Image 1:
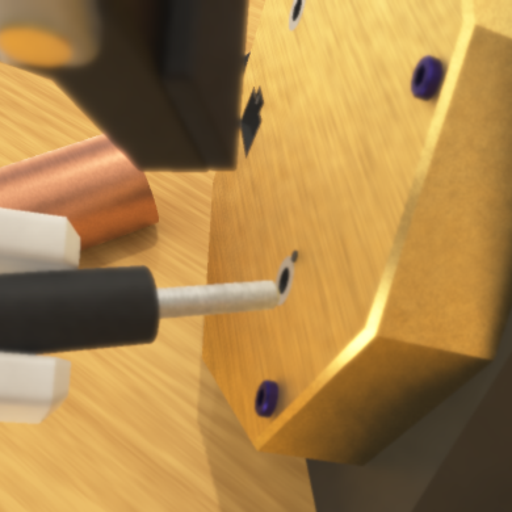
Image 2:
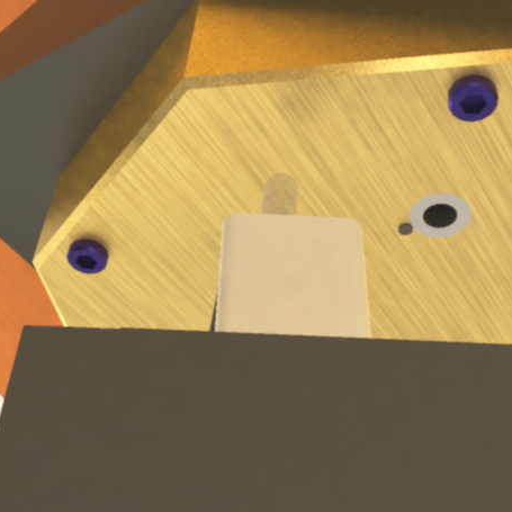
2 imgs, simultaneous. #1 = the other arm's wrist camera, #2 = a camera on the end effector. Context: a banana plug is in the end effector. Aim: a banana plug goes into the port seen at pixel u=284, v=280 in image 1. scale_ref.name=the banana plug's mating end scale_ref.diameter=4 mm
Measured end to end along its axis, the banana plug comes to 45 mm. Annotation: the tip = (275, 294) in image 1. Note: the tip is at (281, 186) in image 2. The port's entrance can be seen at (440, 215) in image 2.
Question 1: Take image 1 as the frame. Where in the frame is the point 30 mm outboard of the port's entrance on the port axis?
(93, 237)
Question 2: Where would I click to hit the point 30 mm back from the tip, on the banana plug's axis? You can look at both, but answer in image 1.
(49, 312)
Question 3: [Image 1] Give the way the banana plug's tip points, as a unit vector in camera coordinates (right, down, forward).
[0.81, -0.08, 0.59]
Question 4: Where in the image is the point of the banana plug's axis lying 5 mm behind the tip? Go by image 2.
(279, 205)
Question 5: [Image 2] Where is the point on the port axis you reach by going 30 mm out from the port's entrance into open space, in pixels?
(452, 399)
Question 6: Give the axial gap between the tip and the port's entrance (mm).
9 mm
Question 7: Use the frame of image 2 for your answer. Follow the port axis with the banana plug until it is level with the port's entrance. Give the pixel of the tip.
(285, 139)
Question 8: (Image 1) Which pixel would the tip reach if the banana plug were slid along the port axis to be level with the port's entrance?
(332, 307)
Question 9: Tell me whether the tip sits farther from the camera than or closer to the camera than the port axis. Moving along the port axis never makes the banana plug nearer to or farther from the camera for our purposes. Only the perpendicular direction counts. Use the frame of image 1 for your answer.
Closer
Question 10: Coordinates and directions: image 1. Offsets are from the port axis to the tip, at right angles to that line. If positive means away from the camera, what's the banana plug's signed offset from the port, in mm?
-24 mm
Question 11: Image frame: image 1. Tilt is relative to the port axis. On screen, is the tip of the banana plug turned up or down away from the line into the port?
up
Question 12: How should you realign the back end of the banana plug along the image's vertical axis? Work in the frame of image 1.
Tilt it up
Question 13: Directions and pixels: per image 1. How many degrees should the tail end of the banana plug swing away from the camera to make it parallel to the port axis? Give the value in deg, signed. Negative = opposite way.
+7
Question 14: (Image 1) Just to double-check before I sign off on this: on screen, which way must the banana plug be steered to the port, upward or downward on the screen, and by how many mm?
Upward, 2 mm
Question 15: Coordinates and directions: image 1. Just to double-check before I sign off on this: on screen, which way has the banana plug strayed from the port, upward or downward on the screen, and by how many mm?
Downward, 2 mm
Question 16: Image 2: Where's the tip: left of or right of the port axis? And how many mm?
Left, 20 mm
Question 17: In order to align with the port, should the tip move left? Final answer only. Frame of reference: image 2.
No
